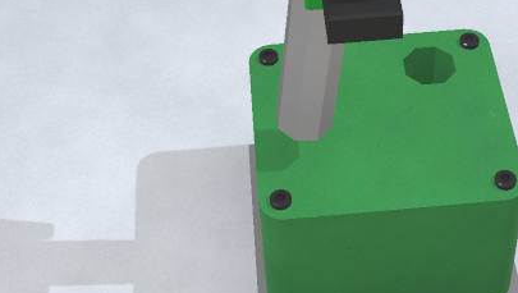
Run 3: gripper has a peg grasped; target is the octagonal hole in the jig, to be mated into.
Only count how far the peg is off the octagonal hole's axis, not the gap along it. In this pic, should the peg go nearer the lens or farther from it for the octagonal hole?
Farther
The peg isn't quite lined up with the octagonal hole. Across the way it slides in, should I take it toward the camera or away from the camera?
away
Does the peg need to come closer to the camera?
No.
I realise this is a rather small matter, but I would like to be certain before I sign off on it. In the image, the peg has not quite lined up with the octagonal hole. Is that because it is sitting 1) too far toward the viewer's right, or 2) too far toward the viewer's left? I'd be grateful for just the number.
2
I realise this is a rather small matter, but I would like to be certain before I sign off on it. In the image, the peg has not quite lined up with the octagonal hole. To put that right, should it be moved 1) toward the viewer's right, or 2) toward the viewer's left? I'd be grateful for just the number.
1
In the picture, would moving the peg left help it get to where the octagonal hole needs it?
No
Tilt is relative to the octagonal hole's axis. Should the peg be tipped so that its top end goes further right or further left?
left
